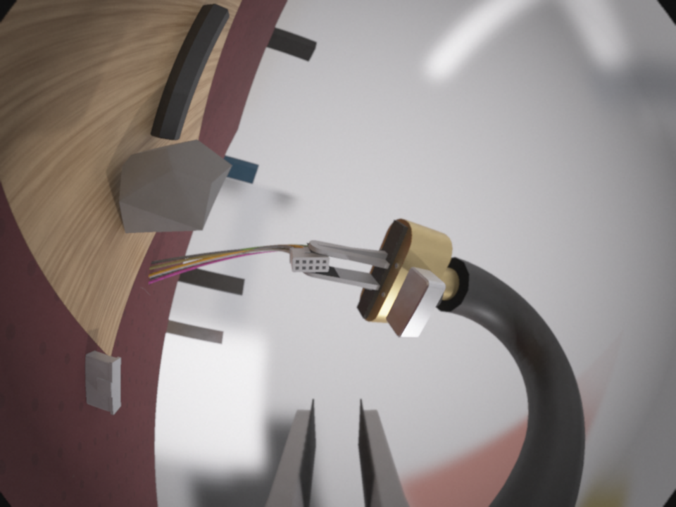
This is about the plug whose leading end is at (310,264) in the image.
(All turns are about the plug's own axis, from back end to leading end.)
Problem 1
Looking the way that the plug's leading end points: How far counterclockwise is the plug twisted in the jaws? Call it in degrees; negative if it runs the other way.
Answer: -13
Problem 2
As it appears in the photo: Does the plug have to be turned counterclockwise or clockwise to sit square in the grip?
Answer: Clockwise
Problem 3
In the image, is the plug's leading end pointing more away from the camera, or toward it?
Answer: Toward
